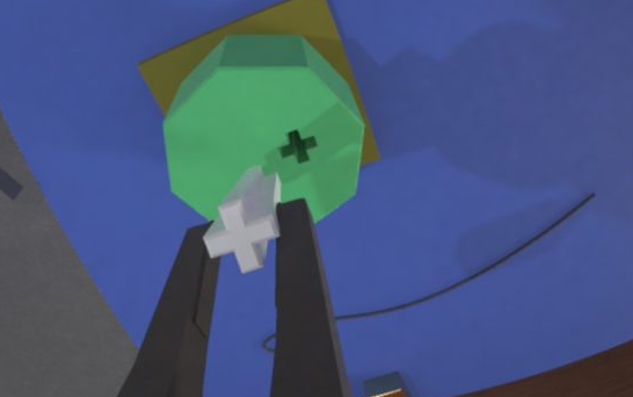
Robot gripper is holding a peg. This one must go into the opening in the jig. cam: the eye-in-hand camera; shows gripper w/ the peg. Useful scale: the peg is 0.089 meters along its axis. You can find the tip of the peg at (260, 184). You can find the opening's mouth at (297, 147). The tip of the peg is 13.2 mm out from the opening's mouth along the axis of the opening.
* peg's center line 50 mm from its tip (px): (252, 205)
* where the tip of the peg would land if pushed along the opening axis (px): (261, 166)

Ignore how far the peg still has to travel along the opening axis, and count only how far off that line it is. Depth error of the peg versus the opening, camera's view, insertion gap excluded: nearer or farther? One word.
farther

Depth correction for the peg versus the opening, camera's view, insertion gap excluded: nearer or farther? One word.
nearer

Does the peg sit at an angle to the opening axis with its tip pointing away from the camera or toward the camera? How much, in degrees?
away, 27°

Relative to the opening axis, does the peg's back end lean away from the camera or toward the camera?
toward
